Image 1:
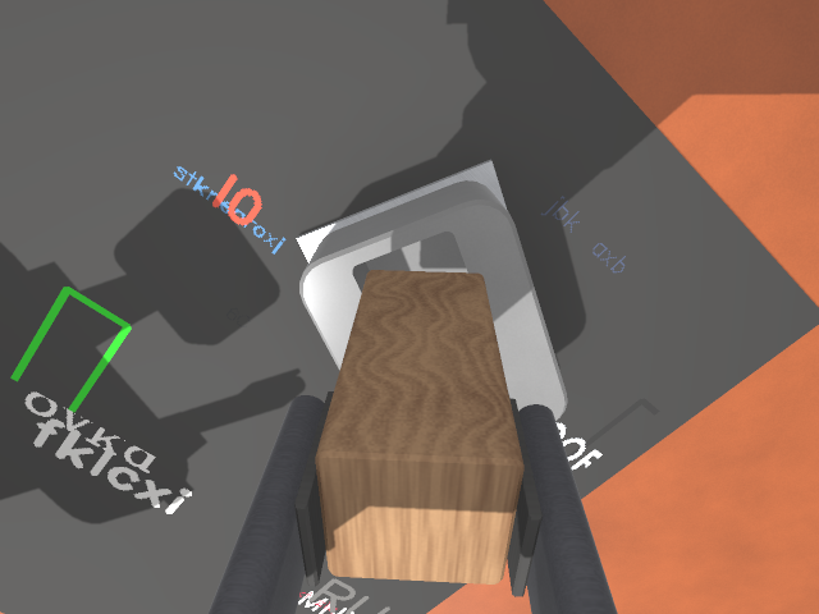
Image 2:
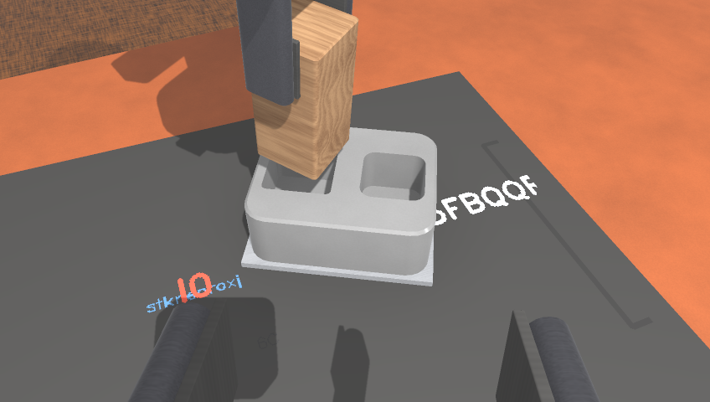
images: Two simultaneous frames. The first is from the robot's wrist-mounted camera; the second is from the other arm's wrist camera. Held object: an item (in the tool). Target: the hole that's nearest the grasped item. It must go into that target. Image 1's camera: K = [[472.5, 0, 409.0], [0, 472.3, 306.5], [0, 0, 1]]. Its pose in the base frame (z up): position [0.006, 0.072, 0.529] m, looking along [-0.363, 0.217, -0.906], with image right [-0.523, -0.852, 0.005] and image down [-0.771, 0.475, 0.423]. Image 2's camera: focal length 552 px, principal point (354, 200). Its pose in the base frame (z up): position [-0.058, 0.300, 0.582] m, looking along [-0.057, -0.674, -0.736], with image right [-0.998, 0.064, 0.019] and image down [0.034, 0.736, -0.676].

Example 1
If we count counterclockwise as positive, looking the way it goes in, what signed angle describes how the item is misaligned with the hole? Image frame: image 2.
-22°

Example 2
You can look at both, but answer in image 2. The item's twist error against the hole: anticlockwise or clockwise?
The twist error is clockwise.

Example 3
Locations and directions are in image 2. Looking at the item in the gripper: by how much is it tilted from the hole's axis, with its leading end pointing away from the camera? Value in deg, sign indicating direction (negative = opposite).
5

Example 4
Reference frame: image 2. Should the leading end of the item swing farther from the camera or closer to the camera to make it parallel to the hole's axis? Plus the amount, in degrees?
closer, 5 degrees

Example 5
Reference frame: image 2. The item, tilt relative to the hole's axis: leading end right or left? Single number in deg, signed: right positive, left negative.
-2

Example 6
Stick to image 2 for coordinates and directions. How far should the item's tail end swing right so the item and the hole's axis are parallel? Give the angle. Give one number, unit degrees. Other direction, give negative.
-2
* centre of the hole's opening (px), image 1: (419, 295)
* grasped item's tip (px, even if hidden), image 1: (423, 320)
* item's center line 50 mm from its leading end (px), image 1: (419, 448)
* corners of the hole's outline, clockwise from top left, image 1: (349, 267), (451, 228), (485, 322), (391, 354)
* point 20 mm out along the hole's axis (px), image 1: (421, 324)
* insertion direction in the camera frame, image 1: [0.00, -0.42, 0.91]
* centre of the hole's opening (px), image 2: (301, 167)
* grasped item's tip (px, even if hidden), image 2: (304, 146)
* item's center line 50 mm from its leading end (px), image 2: (303, 61)
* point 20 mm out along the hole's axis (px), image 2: (299, 136)
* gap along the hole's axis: 14.1 mm
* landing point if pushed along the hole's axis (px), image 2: (305, 167)
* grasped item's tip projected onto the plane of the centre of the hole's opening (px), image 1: (422, 301)
